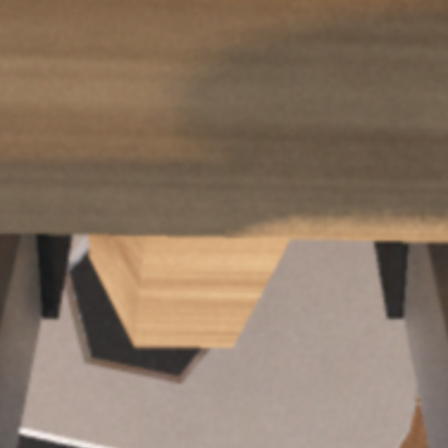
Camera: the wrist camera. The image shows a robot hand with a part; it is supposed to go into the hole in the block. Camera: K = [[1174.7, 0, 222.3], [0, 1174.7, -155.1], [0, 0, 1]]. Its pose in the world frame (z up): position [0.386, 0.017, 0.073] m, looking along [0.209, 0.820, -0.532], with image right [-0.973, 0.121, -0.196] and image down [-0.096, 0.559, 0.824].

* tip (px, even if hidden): (184, 260)
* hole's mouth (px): (152, 284)
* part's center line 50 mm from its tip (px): (213, 134)
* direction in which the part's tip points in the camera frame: [-0.08, 0.53, 0.85]
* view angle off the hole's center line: 13°
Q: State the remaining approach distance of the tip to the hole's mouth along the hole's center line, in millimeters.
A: Can't tell exactly when looking along the axis: about 13 to 32 mm. A look from the side would settle it.
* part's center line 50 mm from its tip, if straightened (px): (169, 124)
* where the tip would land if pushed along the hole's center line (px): (189, 297)
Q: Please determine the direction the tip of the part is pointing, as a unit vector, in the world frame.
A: [0.20, 0.98, 0.00]
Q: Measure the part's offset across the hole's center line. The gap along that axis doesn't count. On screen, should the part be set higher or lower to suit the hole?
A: higher
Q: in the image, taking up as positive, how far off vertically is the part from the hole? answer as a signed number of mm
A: -1.8 mm
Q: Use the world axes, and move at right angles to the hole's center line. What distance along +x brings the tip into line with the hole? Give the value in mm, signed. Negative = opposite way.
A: 5.5
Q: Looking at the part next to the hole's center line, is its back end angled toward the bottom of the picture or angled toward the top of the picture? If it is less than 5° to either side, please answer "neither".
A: neither
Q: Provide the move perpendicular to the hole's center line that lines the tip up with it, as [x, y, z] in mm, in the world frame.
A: [5.5, -0.7, -0.7]
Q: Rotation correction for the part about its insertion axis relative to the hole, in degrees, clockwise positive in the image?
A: +11
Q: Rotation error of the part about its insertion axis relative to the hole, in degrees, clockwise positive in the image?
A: -11
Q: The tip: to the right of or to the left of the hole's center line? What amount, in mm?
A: right, 5.3 mm
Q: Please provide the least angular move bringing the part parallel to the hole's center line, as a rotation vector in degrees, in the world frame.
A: [0, 0, 5]
